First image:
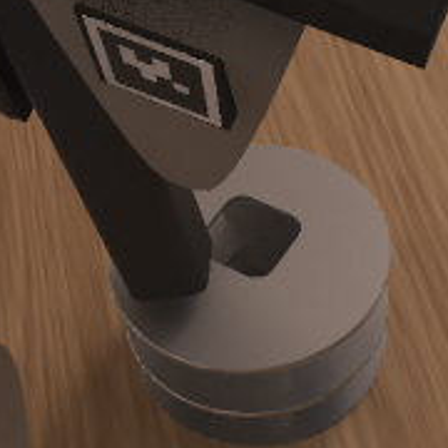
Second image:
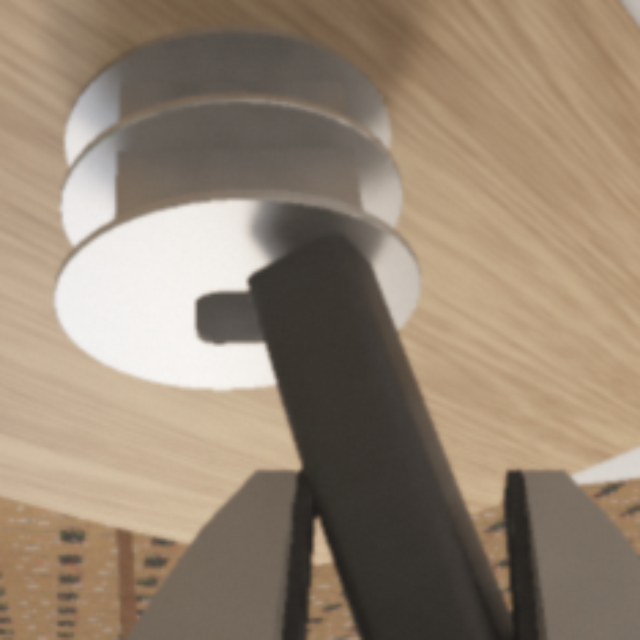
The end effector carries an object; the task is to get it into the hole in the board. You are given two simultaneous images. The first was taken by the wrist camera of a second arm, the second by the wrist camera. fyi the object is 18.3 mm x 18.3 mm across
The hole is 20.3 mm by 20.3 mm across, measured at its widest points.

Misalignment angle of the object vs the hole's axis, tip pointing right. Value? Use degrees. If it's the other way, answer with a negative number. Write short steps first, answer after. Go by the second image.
Tip at (311, 275)
50 mm back along its center line: (412, 561)
If it were straight, that would be at (353, 572)
The difference has a component of 60.3 px right
At about 7.13 px/mm, that's 60.3 / 7.13 = 8.5 mm
Its rear end leans asin(8.5 / 50) = 10° that way, so its tip points left
Answer: -10
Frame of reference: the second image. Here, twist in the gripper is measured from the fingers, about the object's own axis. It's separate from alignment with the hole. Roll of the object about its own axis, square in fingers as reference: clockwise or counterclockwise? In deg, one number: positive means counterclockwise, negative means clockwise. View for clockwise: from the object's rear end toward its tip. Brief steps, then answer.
Across its tip, its midline runs from (263, 298) to (360, 251)
Square in the fingers, that would run from (258, 290) to (364, 260)
So it's rolled about 19° counterclockwise
Answer: 19
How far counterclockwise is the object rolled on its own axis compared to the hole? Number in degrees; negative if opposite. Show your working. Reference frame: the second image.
Across its tip, its midline runs from (263, 298) to (360, 251)
Matched to the hole, that would run from (257, 285) to (363, 265)
So it's rolled about 30° counterclockwise
Answer: 30
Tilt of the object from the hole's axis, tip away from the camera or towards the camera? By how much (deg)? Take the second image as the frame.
towards, 1°
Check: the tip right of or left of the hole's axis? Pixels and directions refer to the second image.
right
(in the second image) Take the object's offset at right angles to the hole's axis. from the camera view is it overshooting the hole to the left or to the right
to the right
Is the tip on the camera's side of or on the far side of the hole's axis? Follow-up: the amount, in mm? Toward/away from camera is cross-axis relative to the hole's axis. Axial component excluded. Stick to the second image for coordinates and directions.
camera's side, 16.6 mm
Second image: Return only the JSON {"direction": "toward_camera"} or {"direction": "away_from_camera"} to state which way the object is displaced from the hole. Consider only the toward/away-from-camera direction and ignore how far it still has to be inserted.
{"direction": "toward_camera"}
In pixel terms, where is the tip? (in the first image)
(171, 267)
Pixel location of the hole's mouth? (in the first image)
(249, 235)
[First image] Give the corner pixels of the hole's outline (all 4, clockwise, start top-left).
(235, 190), (308, 222), (263, 283), (188, 249)
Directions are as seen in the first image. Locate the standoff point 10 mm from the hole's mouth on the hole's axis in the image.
(245, 207)
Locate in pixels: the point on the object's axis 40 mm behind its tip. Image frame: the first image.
(111, 131)
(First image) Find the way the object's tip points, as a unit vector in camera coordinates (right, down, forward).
[0.16, 0.57, 0.80]
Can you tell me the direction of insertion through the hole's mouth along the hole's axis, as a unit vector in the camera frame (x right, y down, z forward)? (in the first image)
[0.02, 0.51, 0.86]
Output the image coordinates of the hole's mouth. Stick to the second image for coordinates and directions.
(250, 318)
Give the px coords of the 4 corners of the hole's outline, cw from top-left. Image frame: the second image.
(193, 290), (310, 287), (301, 342), (195, 346)
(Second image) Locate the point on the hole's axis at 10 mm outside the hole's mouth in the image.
(254, 367)
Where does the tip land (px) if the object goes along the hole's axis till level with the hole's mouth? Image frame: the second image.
(309, 263)
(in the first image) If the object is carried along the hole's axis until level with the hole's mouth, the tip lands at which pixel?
(172, 273)
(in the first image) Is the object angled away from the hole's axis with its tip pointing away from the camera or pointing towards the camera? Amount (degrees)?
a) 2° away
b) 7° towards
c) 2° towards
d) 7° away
b
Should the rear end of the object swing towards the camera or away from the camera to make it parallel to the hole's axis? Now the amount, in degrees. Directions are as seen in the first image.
towards, 7°
